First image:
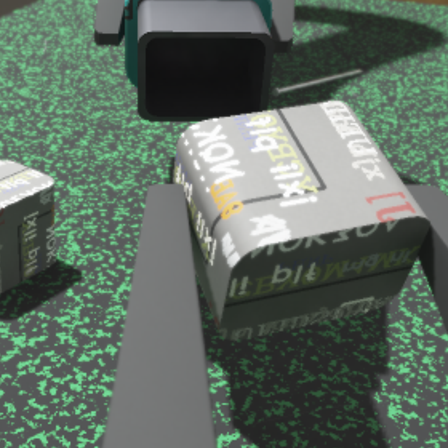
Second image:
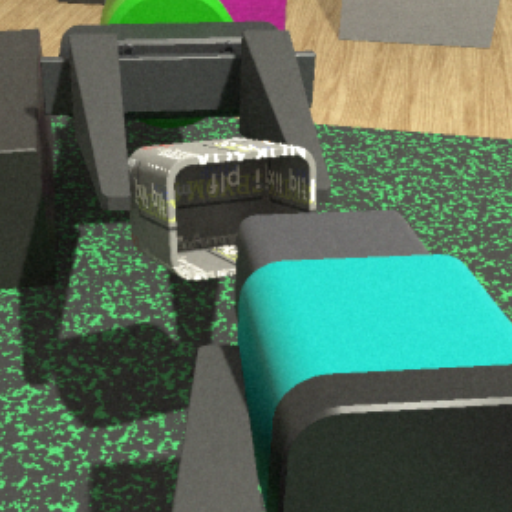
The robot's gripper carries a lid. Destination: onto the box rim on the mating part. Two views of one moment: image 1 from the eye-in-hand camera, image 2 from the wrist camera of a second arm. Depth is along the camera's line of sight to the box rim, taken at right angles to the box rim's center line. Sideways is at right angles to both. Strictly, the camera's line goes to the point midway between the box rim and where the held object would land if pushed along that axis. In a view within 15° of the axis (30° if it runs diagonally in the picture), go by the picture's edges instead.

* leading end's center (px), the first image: (259,162)
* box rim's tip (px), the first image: (204,78)
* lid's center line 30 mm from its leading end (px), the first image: (321,278)
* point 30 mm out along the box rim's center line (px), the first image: (215,138)
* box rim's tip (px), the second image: (317,267)
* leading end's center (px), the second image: (244,214)
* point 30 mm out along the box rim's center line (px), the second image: (287,204)
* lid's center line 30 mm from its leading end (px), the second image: (197,197)
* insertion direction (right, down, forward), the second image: [0.09, 0.56, -0.82]
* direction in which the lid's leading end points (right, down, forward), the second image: [0.34, 0.30, -0.89]
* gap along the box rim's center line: 33.7 mm
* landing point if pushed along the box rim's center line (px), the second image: (271,285)
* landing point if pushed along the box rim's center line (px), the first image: (240,92)
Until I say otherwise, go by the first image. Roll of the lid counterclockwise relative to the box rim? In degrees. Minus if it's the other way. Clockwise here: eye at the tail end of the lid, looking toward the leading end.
0
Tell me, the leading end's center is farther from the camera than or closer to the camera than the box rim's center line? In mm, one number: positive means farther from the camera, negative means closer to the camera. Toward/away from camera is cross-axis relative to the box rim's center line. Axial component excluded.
5.7
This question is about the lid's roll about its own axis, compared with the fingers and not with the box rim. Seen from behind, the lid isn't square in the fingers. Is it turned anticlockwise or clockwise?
clockwise
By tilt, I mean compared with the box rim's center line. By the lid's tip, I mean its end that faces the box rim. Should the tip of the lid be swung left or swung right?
It should be swung right.
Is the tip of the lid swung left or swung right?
It's swung left.
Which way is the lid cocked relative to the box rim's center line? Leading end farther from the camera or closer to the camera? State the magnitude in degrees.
closer, 18 deg
